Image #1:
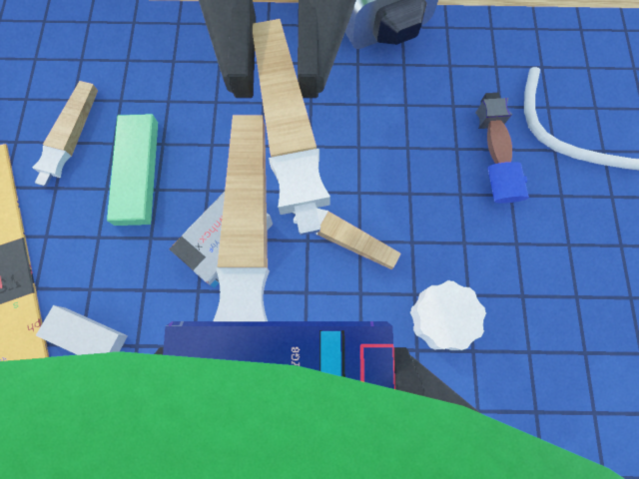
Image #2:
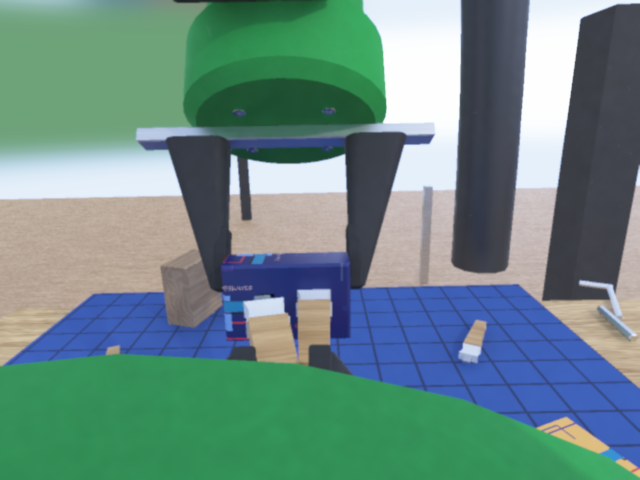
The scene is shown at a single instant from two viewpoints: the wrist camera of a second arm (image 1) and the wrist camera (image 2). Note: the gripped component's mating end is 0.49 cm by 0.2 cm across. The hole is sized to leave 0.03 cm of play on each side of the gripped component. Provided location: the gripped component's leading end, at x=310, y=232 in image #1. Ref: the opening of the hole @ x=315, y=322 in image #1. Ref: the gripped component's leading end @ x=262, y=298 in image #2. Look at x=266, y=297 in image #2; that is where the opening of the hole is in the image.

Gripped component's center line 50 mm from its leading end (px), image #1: x=271, y=52
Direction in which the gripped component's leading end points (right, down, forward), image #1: [0.21, 0.93, -0.29]
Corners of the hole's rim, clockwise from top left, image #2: x=258, y=294, x=274, y=293, x=274, y=300, x=259, y=301
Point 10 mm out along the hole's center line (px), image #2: x=263, y=308
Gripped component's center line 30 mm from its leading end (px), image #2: x=273, y=349
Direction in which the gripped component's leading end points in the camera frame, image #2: [-0.22, -0.29, 0.93]
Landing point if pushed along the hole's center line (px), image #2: x=268, y=277
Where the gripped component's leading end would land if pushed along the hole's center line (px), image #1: x=310, y=321
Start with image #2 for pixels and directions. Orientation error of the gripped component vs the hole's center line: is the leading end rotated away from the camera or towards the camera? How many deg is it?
0°
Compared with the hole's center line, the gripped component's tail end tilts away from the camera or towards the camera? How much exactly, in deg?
0°
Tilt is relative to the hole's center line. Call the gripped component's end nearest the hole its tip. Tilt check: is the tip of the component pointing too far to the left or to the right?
left
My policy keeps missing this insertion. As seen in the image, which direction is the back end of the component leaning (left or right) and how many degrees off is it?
Right, 13 degrees
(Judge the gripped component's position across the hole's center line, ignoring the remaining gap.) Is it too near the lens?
Yes
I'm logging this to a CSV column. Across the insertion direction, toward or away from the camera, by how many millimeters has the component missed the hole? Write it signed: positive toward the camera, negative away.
7
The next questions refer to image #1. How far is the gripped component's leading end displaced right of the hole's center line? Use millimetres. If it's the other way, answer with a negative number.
-1
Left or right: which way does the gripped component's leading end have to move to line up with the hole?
Right
